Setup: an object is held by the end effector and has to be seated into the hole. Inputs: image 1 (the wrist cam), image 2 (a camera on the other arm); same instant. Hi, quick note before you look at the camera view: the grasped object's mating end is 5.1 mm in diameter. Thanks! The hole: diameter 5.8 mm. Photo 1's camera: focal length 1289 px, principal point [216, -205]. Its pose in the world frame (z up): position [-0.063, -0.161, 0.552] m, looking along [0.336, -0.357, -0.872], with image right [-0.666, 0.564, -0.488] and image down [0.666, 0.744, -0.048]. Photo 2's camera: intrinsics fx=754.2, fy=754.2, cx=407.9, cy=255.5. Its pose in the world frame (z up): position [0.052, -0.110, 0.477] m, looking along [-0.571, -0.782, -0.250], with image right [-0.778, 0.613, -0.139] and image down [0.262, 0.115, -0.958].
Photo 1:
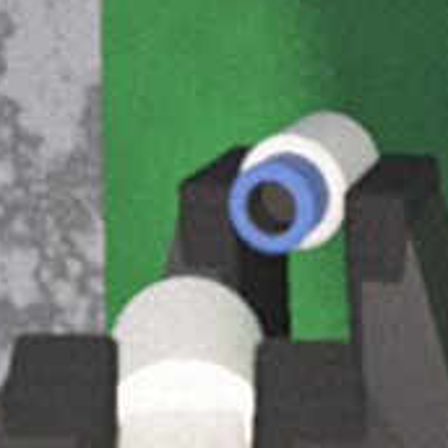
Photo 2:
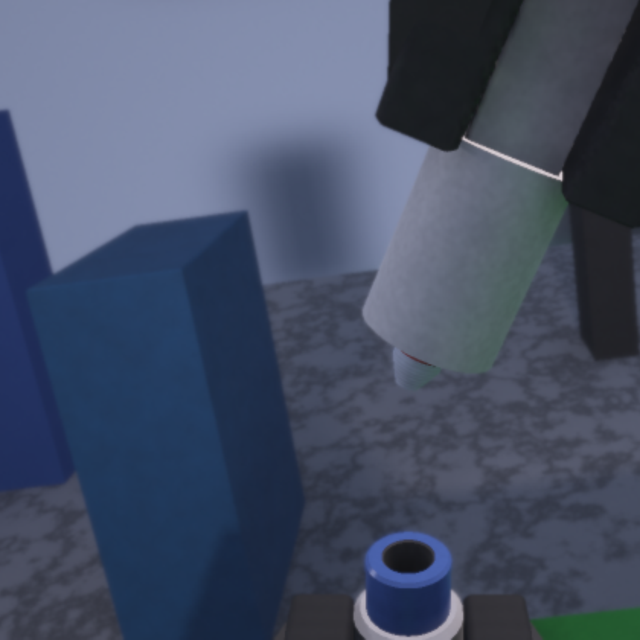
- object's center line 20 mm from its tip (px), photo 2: [486, 202]
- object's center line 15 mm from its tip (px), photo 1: [185, 399]
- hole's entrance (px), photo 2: [408, 556]
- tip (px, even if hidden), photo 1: [187, 333]

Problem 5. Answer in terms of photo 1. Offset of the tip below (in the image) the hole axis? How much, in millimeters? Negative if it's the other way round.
6

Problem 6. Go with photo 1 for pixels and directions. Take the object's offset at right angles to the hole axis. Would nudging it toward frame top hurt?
No
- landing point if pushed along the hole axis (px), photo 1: [270, 260]
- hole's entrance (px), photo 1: [270, 208]
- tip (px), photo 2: [406, 384]
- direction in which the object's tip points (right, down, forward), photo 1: [-0.01, 0.05, 1.00]
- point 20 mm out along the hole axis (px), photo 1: [203, 258]
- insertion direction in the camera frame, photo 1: [0.36, 0.06, 0.93]
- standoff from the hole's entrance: 24 mm
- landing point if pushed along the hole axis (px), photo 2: [406, 589]
